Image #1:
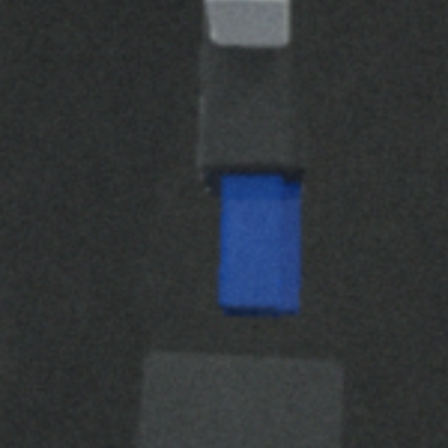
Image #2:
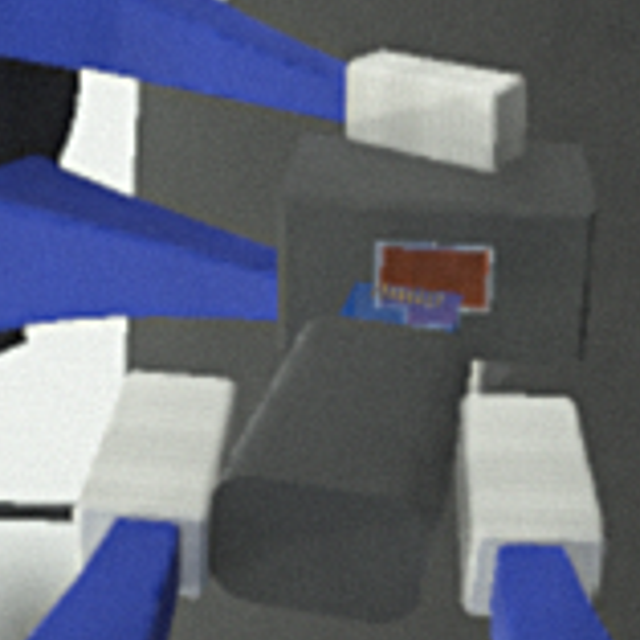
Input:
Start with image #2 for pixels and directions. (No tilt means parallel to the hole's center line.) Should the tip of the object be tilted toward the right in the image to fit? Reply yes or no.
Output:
no

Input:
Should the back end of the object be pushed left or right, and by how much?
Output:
Right, 5.8°

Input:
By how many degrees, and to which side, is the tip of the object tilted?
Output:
5.8° to the right

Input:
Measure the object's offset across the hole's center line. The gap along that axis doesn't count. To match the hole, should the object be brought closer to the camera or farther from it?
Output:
Closer

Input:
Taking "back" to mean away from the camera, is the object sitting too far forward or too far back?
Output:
too far back

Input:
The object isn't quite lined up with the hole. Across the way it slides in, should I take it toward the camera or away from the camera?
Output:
toward

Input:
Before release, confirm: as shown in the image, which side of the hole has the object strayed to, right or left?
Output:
Left
